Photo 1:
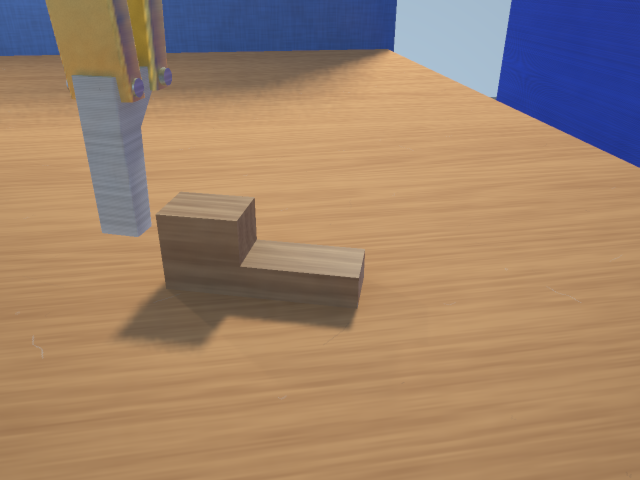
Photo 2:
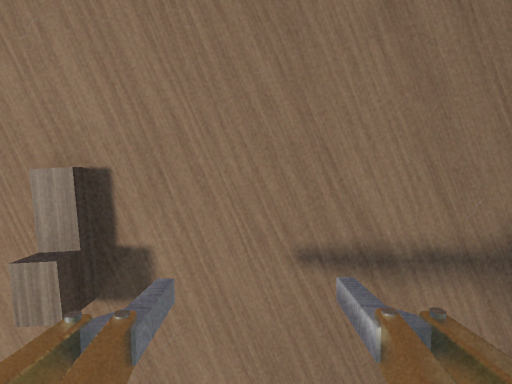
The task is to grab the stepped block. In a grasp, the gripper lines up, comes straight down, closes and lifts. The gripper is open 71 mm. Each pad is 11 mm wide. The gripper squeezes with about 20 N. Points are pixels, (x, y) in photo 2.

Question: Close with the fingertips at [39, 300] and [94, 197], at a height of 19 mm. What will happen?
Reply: A finger hits the stepped block on the way in.
